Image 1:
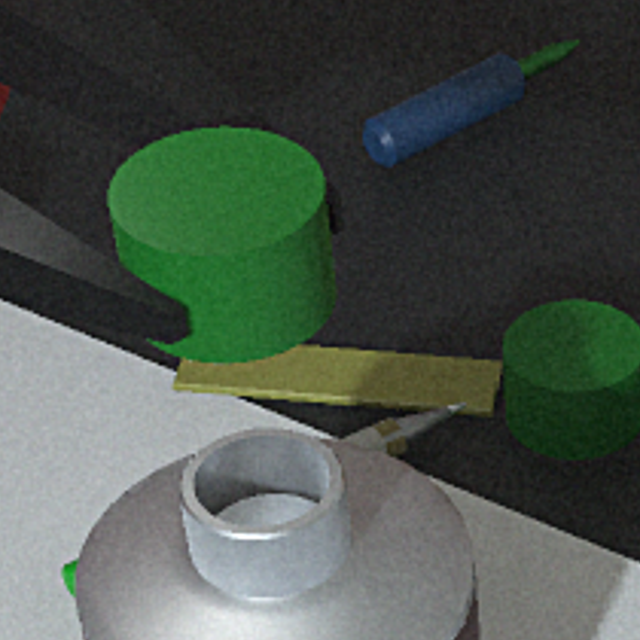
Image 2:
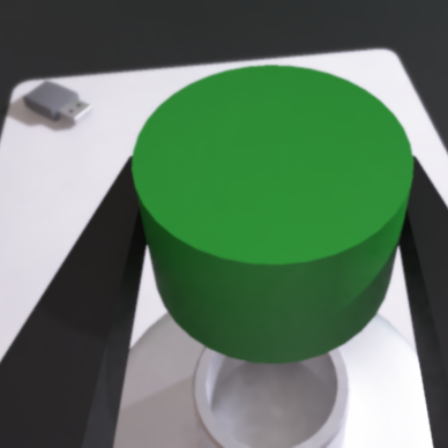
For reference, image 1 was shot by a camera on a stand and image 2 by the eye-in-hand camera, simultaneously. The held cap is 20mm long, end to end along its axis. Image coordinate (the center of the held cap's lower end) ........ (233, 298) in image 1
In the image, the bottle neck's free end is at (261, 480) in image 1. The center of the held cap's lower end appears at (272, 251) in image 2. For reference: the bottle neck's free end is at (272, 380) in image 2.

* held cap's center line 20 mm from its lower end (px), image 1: (217, 192)
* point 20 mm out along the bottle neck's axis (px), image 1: (247, 388)
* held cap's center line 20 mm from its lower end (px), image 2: (272, 150)
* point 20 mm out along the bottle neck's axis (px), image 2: (271, 321)
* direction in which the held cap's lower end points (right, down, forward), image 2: [0.00, 0.76, 0.65]
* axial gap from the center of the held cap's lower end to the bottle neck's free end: 38 mm
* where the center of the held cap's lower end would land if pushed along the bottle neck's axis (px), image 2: (272, 380)
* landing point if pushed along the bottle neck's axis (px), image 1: (261, 480)
